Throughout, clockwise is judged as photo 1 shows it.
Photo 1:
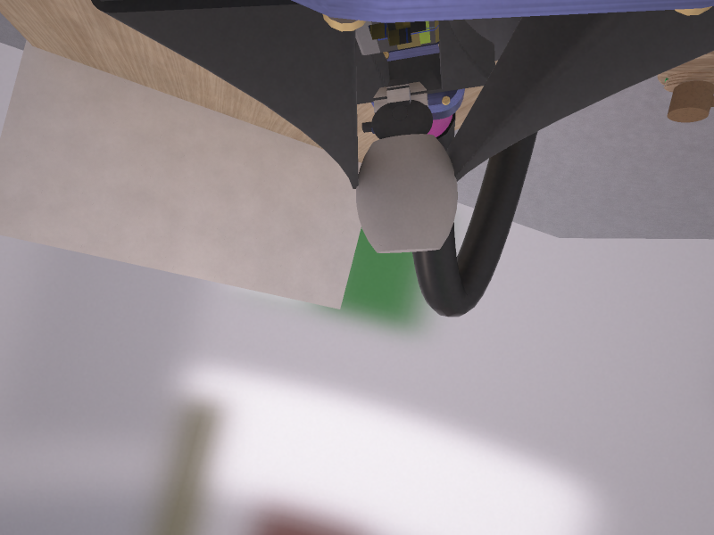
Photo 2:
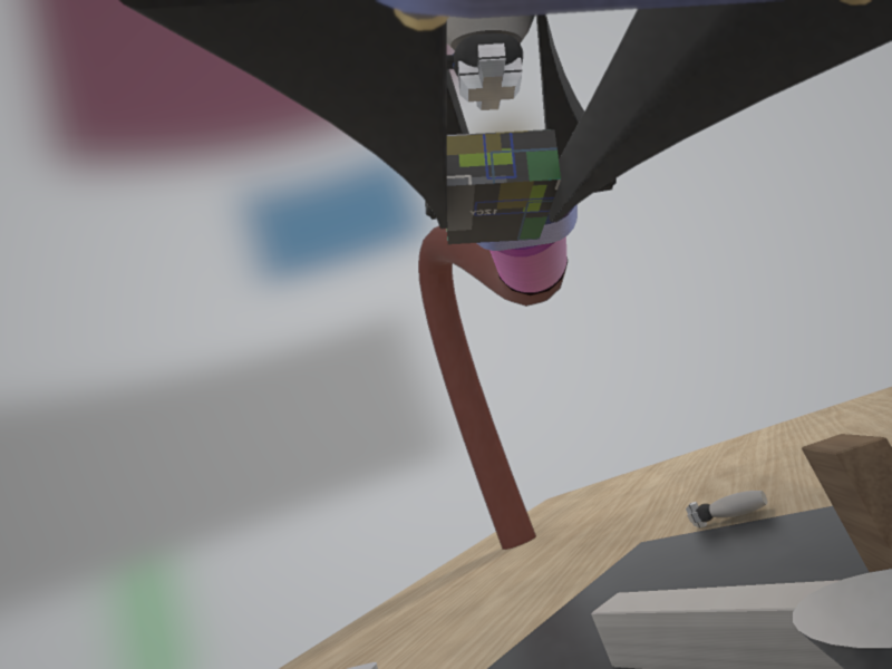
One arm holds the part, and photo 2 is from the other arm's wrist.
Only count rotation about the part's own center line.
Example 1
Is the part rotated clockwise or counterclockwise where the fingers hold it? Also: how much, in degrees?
Counterclockwise, 12 degrees
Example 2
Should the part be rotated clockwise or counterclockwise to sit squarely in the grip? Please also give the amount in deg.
Clockwise, 12 degrees
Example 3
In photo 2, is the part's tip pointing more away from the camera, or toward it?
Toward
